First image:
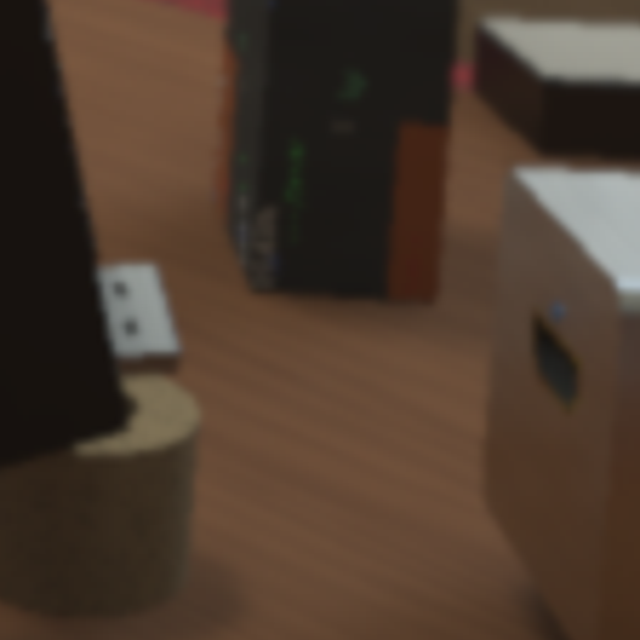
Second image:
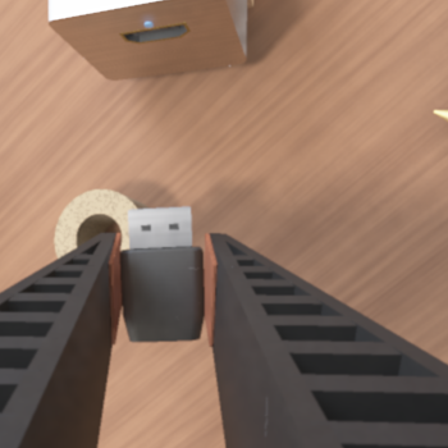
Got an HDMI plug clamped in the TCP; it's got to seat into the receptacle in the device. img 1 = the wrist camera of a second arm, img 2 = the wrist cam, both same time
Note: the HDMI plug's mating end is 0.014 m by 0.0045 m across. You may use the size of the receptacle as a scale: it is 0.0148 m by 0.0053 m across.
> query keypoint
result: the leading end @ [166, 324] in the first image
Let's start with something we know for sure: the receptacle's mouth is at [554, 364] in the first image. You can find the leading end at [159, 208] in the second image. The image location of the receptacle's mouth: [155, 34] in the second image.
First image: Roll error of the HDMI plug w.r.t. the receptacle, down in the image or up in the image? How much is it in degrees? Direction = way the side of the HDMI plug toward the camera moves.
17° down

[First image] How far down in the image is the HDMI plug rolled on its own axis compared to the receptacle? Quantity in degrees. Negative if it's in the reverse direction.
17

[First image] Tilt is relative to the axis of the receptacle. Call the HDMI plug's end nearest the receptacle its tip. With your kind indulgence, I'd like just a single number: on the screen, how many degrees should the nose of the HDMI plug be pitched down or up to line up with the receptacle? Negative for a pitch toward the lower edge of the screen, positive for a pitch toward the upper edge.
-6°

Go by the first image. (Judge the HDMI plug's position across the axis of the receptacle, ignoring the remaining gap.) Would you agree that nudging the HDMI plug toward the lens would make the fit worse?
Yes

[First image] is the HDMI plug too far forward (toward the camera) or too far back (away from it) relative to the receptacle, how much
too far forward, 3.0 mm
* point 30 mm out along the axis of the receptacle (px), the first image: [271, 351]
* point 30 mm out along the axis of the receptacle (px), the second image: [154, 161]
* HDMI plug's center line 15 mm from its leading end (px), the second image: [161, 274]
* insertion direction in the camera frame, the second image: [0.01, -1.00, 0.02]
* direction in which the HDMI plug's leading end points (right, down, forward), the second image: [-0.05, -1.00, -0.07]
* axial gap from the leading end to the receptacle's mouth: 41.5 mm
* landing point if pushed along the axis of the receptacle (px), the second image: [160, 27]
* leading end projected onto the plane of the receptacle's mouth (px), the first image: [563, 342]
